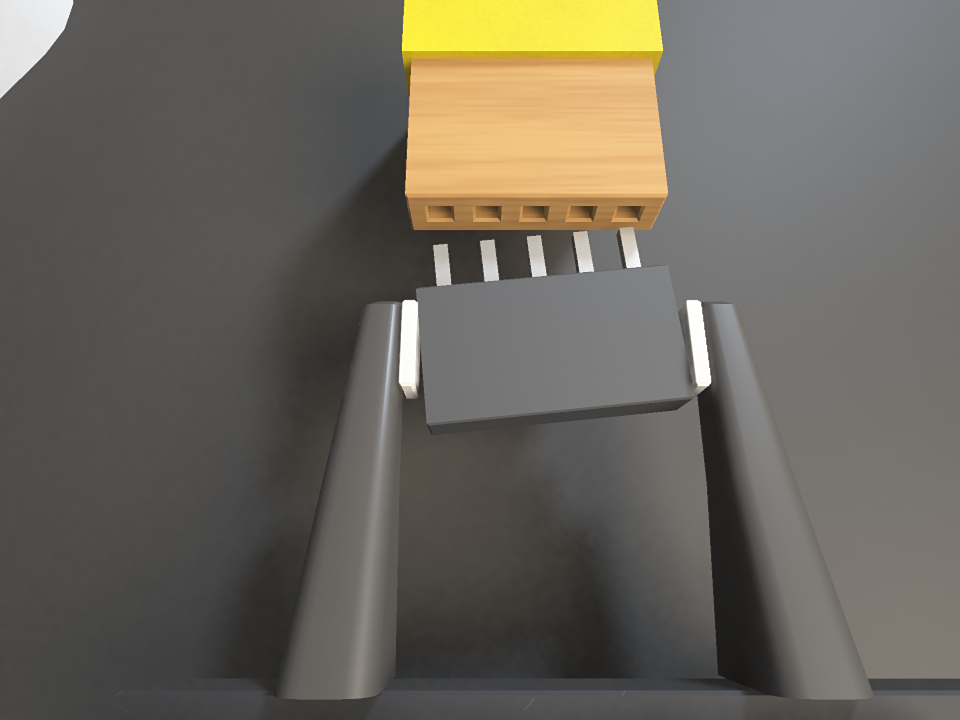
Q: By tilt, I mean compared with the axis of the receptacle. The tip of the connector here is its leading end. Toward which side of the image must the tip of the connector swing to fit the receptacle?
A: Right
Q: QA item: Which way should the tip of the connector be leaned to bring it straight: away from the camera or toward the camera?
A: The tip should be leaned 3° away from the camera.
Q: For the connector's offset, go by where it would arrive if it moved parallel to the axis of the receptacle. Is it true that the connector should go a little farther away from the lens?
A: No
